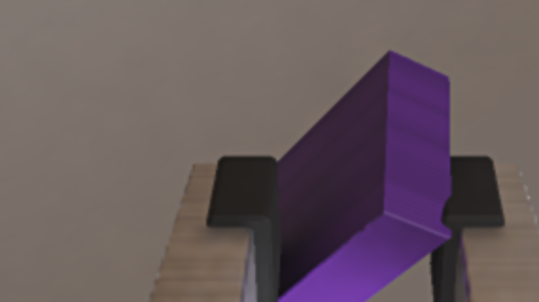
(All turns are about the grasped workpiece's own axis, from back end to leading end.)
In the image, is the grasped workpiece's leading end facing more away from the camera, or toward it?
away
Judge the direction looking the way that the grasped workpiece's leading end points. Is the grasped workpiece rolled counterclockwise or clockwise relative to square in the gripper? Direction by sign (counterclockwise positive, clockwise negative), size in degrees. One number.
-32
